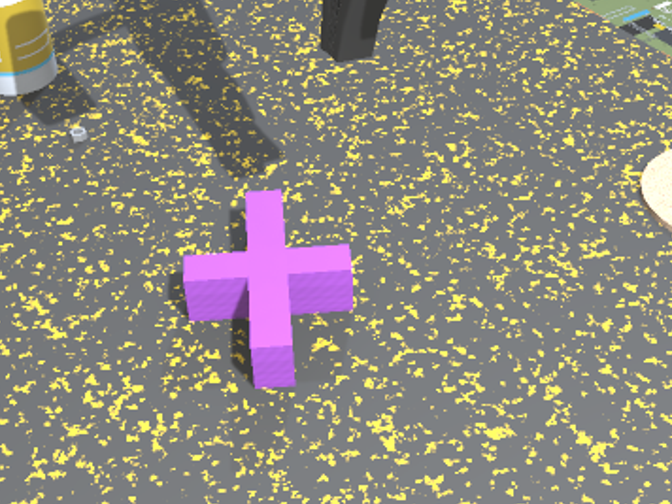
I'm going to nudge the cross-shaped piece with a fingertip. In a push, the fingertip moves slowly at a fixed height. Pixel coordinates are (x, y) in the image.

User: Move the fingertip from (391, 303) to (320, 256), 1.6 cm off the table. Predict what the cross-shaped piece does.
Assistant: It slides, and turns counterclockwise by about 30° (seen from above).
